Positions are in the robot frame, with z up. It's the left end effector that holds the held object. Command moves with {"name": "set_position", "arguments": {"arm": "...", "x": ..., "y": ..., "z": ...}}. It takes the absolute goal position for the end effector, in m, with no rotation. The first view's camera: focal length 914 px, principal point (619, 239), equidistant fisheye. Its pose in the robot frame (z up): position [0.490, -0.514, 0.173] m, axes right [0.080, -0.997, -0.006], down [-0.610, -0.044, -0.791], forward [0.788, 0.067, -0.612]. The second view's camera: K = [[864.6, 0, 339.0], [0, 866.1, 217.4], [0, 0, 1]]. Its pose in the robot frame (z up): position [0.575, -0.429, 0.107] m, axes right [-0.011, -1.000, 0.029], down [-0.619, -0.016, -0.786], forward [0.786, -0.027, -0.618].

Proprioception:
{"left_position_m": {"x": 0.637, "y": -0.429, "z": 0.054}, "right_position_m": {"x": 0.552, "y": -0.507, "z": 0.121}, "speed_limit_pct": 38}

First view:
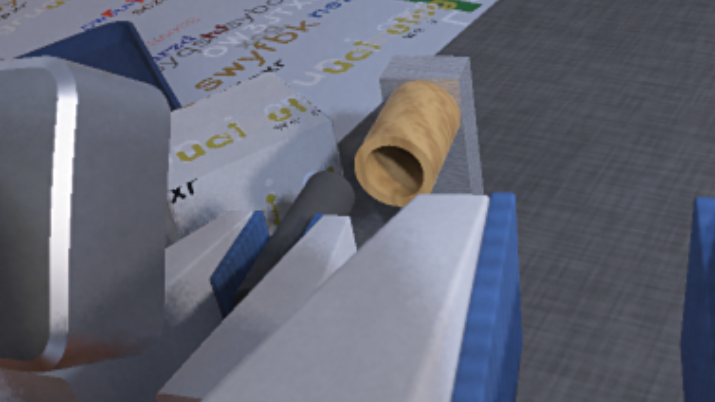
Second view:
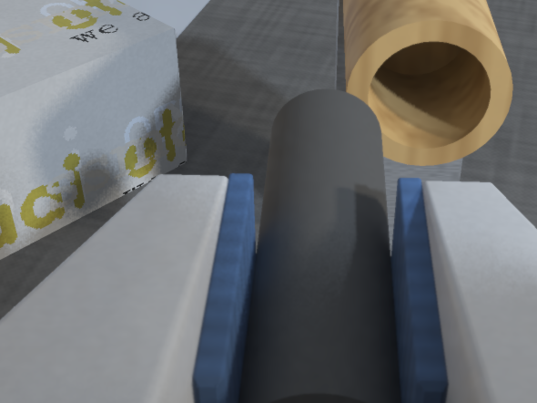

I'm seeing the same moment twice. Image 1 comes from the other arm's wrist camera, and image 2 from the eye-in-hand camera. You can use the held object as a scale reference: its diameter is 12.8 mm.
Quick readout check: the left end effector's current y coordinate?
-0.429 m
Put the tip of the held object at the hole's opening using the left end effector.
{"name": "set_position", "arguments": {"arm": "left", "x": 0.648, "y": -0.442, "z": 0.053}}
